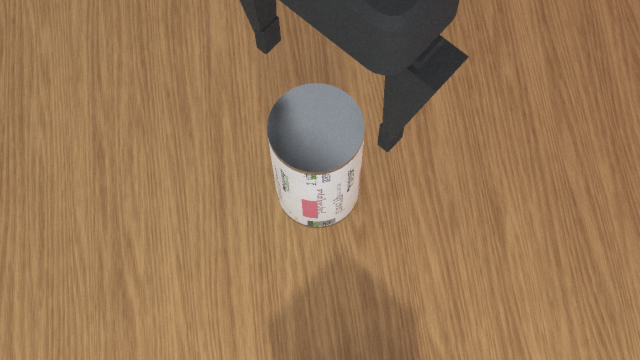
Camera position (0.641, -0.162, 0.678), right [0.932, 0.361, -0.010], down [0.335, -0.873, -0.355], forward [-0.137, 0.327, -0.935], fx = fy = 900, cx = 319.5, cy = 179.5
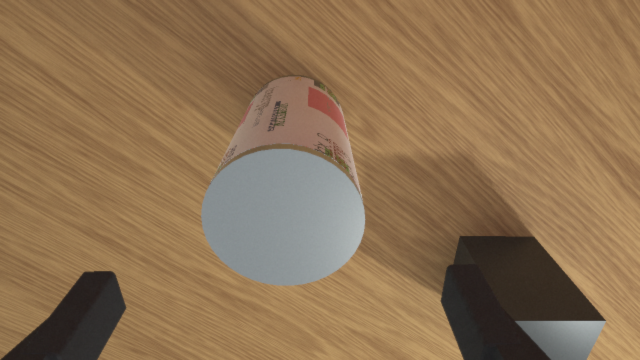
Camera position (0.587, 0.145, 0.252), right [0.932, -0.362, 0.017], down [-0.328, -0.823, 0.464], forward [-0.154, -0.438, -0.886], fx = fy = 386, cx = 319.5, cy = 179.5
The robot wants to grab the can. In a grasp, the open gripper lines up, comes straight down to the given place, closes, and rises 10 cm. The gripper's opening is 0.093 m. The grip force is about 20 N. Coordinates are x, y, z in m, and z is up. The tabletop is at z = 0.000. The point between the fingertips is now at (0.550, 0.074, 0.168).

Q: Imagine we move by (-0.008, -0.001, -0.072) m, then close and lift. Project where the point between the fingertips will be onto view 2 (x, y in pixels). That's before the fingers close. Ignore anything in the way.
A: (279, 182)

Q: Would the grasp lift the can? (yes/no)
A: yes

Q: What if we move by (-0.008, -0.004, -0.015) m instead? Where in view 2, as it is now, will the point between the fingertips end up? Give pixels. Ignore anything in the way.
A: (268, 271)

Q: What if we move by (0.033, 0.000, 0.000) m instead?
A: (393, 253)

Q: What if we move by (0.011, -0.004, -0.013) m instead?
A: (322, 257)

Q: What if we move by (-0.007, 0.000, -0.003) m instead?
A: (262, 287)

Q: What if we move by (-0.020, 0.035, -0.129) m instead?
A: (239, 87)

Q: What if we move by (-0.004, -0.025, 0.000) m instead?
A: (303, 345)

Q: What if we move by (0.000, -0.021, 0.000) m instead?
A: (310, 334)
